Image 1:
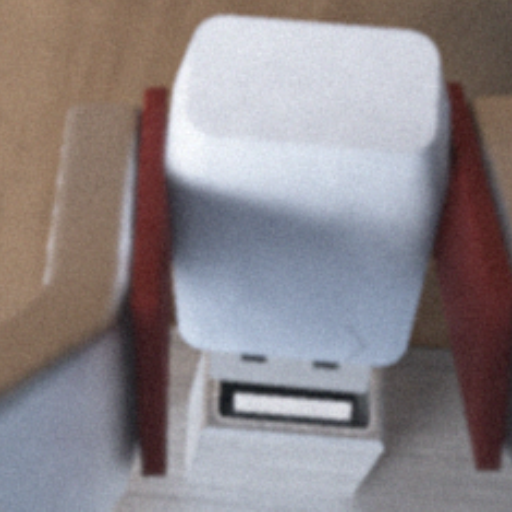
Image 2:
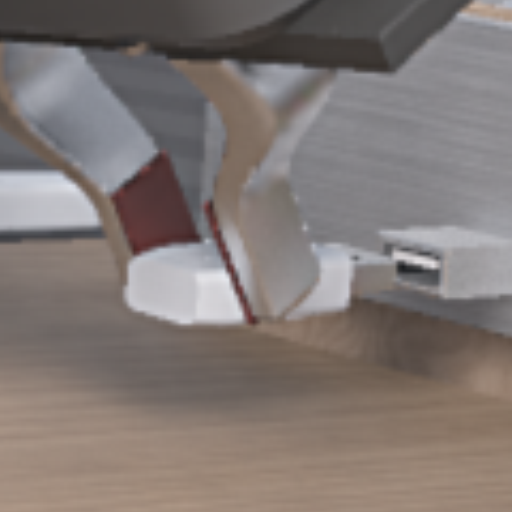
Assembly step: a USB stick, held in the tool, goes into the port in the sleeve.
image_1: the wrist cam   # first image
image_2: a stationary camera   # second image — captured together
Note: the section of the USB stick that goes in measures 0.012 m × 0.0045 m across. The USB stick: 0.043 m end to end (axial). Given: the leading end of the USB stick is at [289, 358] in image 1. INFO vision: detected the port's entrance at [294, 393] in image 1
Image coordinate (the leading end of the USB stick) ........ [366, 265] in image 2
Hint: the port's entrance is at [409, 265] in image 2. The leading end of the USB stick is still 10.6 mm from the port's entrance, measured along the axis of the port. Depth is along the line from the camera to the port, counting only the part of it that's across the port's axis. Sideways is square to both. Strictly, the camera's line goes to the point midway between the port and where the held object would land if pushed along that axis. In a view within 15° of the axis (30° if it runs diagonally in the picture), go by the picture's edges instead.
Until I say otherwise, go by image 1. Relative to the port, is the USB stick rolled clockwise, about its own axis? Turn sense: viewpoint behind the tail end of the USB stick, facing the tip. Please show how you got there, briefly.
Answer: Across its tip, its midline runs from [212, 351] to [368, 365]
Matched to the port, that would run from [211, 354] to [368, 362]
So it's rolled about 3° clockwise
So: Yes
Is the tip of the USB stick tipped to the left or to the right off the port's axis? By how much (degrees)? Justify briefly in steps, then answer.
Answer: Tip at [289, 358]
30 mm back along its center line: [303, 189]
If it were straight, that would be at [359, 197]
The difference has a component of 54.4 px to the left
At about 16.51 px/mm, that's 54.4 / 16.51 = 3.3 mm
Its tail end leans asin(3.3 / 30) = 6° that way, so its tip points to the right
So: 6° right
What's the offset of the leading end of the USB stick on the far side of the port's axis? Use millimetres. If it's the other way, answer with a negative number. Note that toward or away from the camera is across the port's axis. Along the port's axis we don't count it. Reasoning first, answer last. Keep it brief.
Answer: Image 1: tip at [289, 358], port at [294, 393]
Image 2: tip at [366, 265], port at [409, 265]
Let g be the gap along the axis, d the offset away from image 1's camera, and s the offset to the right in image 1
s ≈ -1.5 mm
In image 1 it looks 2.2 mm out along the axis: 0.33 g + 0.94 d + 0.02 s = 2.2
In image 2 it looks 6.3 mm out along the axis: 0.73 g + 0.39 d + 0.56 s = 6.3
Solving: g = 10.5 mm, d = -1.3 mm
So: -1.3
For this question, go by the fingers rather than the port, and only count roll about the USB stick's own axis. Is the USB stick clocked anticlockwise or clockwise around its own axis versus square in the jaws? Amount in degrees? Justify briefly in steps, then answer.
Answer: Across its tip, its midline runs from [212, 351] to [368, 365]
Square in the fingers, that would run from [211, 359] to [368, 356]
So it's rolled about 7° clockwise
So: 7° clockwise
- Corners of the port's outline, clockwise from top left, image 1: [220, 356], [370, 369], [369, 430], [217, 417]
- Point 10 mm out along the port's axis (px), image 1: [313, 353]
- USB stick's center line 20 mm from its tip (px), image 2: [274, 277]
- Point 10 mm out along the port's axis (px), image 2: [359, 268]
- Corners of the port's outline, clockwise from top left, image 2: [381, 240], [441, 255], [438, 289], [379, 274]
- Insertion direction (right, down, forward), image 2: [0.82, -0.03, 0.57]
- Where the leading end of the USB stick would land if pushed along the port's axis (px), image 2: [419, 262]
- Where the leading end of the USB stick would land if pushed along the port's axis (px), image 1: [271, 400]
